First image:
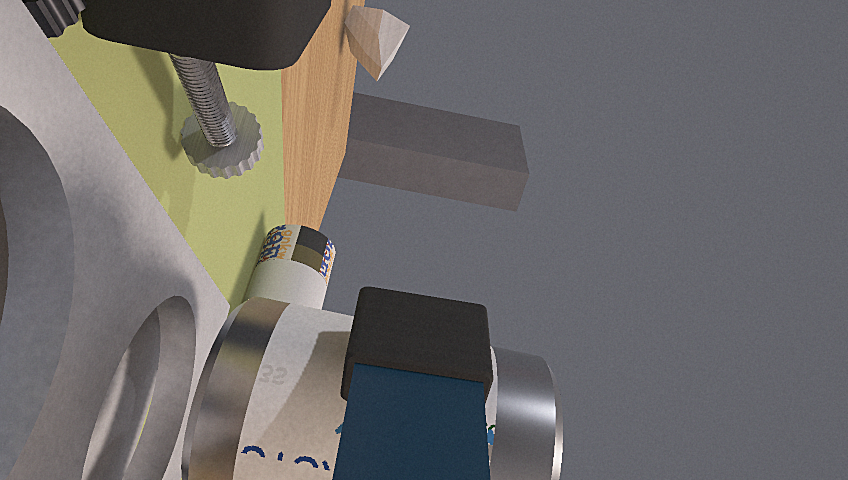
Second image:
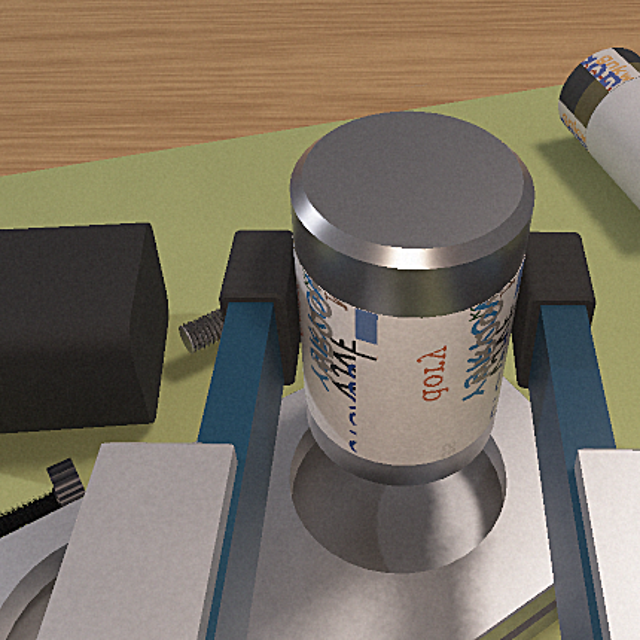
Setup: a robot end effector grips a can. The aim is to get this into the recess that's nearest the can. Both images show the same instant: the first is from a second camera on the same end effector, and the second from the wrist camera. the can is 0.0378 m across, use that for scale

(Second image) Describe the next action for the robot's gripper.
Tilt the can's tail end 2° away from the camera, pivoting on its leading end. Shift the can 9 mm toward the camera. Then guide it straight in.
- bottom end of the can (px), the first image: [220, 392]
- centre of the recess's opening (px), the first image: [148, 420]
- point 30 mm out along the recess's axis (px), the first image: [319, 448]
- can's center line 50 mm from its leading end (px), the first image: [480, 446]
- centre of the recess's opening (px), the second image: [398, 472]
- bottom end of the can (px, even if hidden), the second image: [400, 409]
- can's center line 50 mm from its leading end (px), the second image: [410, 223]
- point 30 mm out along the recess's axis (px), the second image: [402, 374]
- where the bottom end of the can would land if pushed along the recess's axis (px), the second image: [399, 438]
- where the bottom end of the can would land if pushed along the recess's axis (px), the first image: [169, 384]
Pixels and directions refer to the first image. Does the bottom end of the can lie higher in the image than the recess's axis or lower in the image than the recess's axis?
higher
